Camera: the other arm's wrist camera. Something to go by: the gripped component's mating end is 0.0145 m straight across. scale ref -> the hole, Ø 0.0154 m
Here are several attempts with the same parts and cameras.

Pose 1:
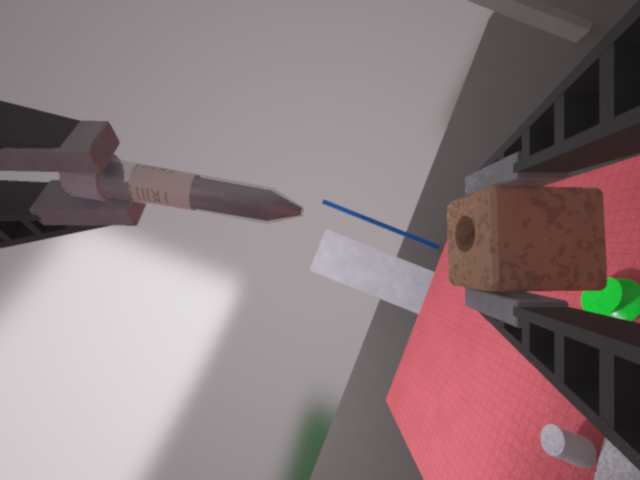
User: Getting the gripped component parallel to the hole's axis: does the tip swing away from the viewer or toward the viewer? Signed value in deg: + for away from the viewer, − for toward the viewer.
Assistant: -2
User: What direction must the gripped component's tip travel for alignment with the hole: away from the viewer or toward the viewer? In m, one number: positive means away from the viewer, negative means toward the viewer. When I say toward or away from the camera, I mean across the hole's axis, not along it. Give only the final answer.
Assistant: 0.0001

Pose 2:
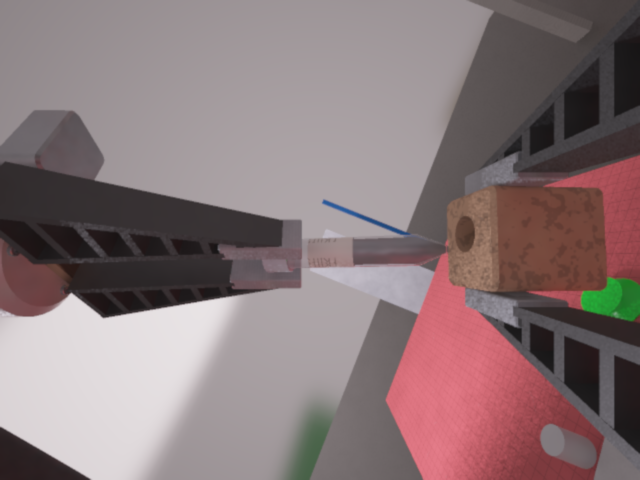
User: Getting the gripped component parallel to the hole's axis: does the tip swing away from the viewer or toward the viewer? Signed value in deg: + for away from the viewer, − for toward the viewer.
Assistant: 15
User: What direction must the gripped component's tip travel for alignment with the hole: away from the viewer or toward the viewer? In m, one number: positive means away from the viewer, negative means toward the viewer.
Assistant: -0.0092

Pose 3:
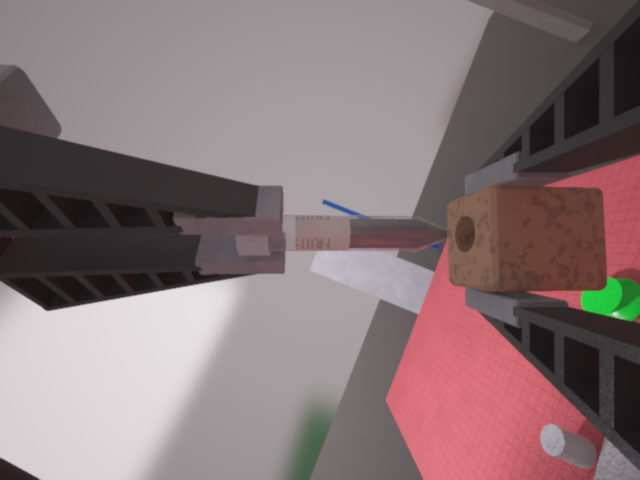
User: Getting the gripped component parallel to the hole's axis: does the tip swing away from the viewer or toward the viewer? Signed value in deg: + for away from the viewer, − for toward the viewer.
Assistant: 0
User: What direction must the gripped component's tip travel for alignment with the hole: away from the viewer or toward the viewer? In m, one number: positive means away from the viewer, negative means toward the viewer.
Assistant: 0.0000

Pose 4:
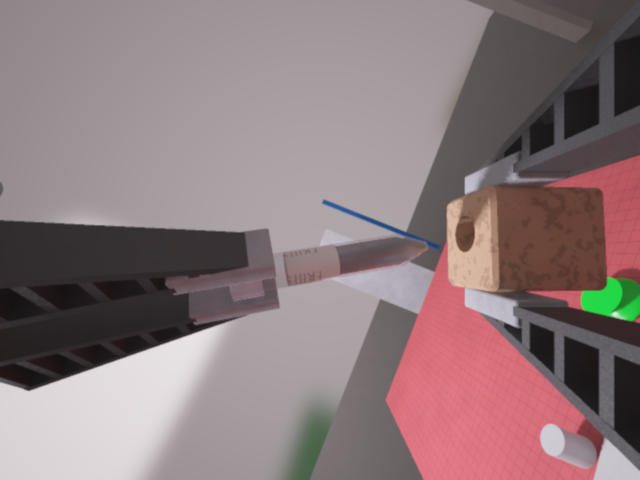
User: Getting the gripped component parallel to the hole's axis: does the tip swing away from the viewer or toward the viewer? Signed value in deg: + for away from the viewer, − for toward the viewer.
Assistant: -7
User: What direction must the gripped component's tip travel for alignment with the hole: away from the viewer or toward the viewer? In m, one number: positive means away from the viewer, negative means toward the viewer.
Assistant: -0.0095

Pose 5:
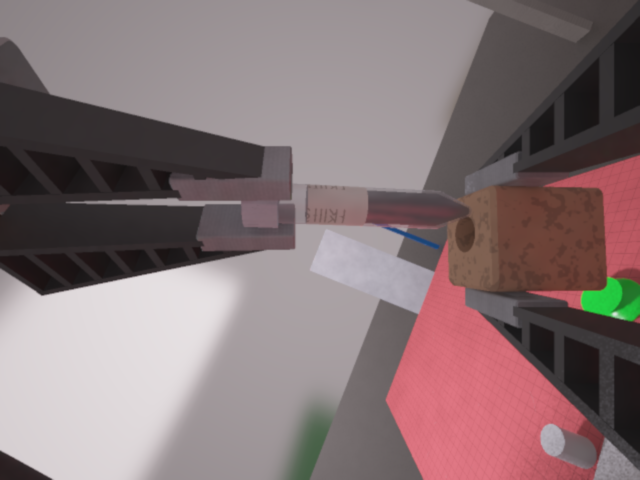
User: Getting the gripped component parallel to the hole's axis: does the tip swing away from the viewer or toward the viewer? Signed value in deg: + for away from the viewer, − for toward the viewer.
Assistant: -2
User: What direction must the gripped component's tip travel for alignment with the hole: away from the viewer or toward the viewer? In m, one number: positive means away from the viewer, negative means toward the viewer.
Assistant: 0.0086

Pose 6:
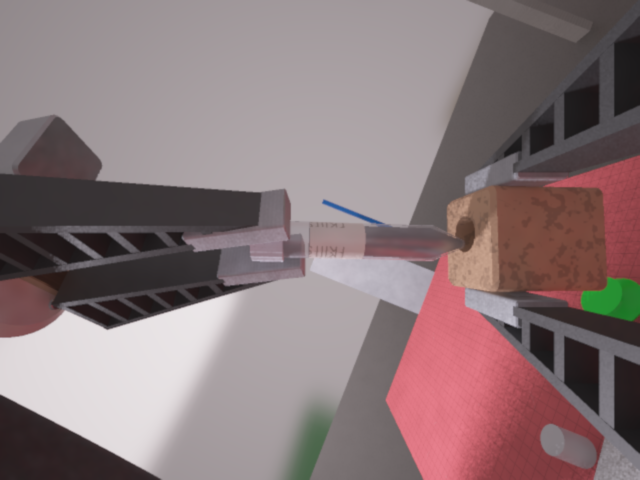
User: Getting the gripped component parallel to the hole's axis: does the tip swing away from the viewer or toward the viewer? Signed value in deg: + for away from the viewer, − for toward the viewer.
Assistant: 0
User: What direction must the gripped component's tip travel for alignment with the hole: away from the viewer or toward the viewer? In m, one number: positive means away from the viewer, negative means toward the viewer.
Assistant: 0.0021

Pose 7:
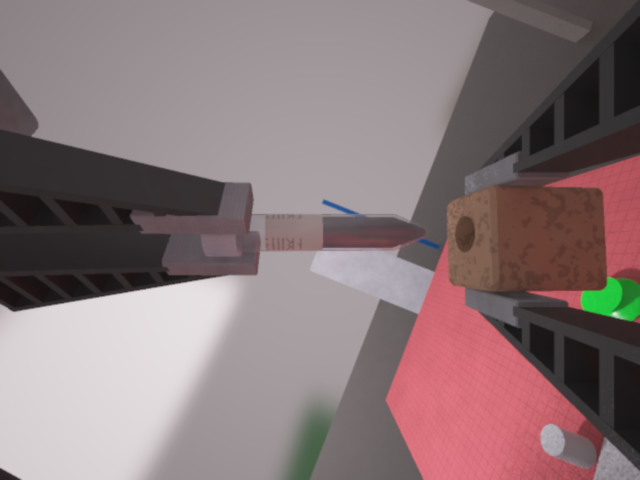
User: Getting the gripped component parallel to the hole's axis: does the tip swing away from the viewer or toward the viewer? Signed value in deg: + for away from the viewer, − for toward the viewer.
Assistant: 0
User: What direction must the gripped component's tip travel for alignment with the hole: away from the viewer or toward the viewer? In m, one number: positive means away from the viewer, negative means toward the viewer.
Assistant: 0.0044

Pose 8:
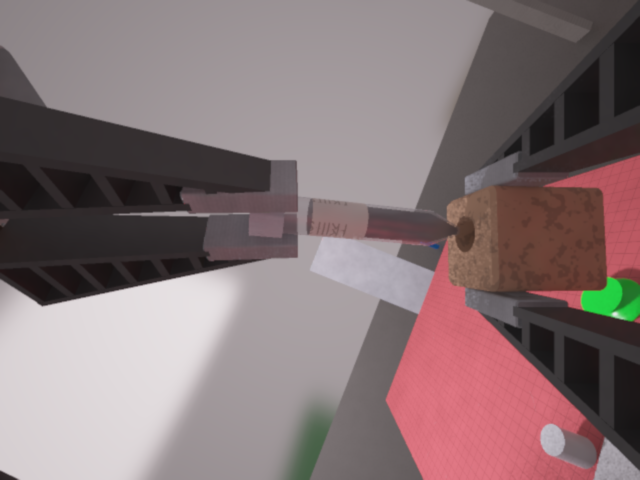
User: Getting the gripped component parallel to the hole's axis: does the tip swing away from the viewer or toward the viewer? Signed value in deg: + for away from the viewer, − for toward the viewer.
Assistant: -6
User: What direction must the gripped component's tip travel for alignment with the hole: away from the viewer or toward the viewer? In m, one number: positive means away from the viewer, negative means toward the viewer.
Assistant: -0.0011
